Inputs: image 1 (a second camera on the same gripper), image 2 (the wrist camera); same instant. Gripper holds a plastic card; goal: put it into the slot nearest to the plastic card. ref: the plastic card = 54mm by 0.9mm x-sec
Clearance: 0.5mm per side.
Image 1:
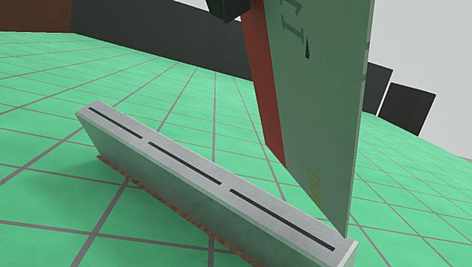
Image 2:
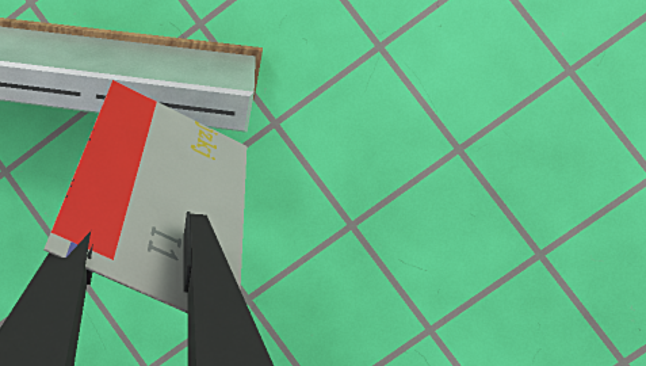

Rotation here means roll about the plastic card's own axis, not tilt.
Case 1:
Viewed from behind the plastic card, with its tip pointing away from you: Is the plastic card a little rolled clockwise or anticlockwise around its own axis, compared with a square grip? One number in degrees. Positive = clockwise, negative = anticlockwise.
+22
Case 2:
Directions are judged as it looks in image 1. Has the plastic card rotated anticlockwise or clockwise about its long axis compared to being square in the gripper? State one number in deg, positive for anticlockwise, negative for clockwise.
-22
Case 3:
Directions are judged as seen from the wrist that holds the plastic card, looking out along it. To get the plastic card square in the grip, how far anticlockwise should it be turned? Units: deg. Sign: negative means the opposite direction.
+22
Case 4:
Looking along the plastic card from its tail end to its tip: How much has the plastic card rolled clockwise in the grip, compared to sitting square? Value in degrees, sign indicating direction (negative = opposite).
+22
